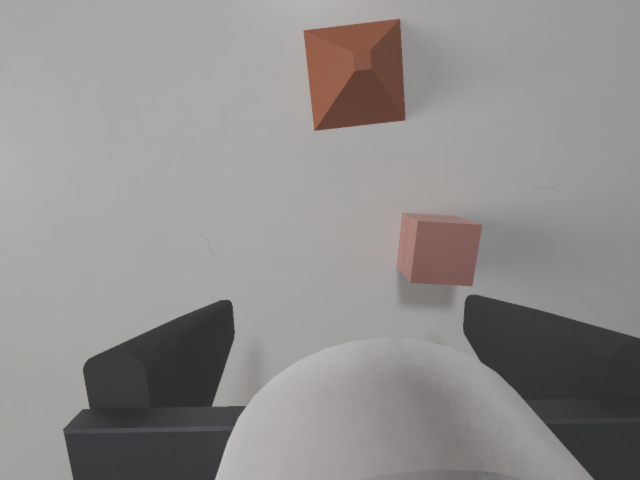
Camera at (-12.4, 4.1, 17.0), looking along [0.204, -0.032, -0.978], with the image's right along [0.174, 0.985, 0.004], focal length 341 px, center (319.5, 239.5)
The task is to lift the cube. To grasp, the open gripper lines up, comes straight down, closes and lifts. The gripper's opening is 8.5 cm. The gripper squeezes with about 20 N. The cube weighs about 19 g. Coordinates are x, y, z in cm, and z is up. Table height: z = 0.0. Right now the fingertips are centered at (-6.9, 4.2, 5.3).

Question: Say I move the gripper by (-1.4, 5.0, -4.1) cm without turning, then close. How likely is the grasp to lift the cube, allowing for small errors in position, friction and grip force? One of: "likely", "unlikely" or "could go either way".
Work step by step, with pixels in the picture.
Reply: Open fingertips: (351, 237) and (530, 233)
Their height above the table: 1.2 cm
Way in: clear.
The fingers overlap it by 1.5 cm from their tips.
Width at the pads: 2.8 cm
Once gripped, the pads press on it head-on.
Weight: about 19 g
Center of mass: (435, 247), 0.6 cm horizontally from the middle of where it's gripped
The pads can hold that.
Answer: likely

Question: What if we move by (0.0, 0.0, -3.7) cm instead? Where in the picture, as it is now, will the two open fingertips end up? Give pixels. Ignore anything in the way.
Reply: (252, 286) and (431, 282)

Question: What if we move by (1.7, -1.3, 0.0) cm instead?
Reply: (210, 365) and (433, 360)
